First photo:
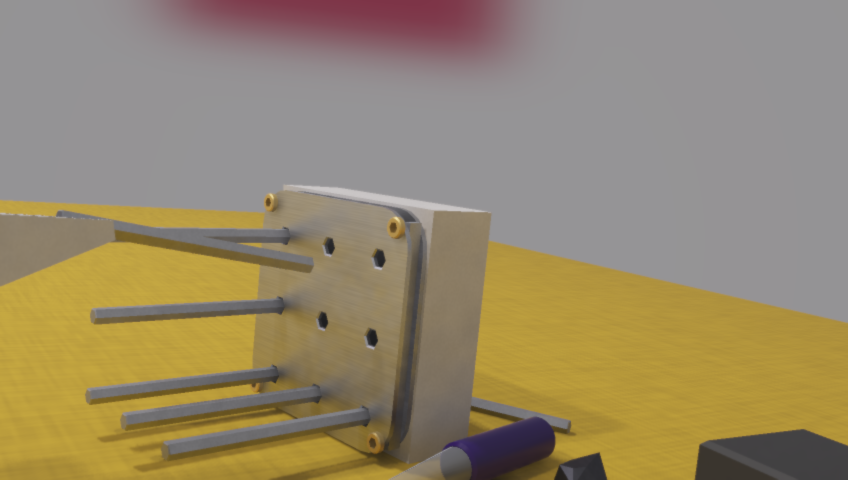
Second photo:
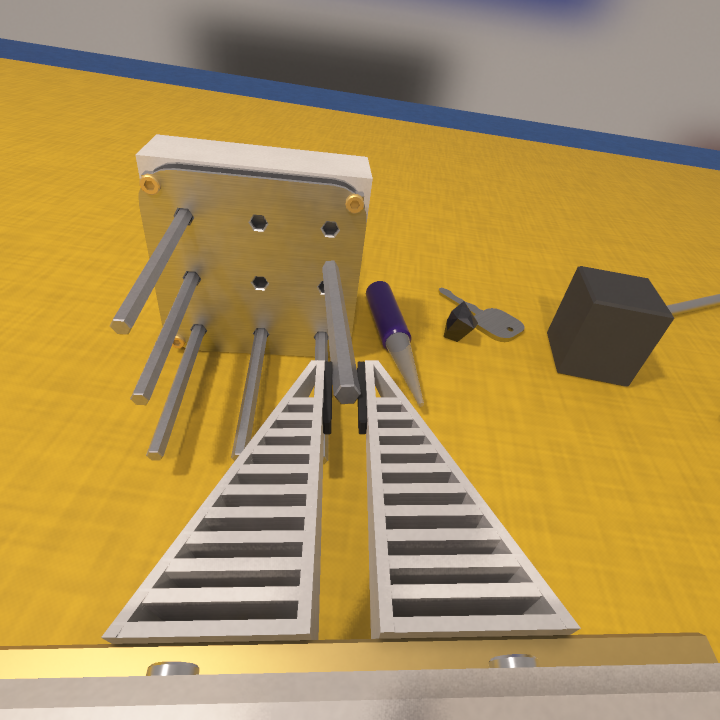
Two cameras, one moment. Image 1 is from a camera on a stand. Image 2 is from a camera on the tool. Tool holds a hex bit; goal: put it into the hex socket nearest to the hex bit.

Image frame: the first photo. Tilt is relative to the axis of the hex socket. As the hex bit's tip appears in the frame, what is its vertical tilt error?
Tip tilted down

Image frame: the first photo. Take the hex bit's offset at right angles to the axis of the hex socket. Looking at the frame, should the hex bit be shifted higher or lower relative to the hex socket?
Higher

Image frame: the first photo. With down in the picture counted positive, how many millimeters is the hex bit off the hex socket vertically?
1.5 mm

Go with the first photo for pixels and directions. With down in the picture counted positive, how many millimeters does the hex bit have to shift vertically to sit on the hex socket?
-1.5 mm

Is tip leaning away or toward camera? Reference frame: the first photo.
away

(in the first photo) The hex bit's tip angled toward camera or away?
away
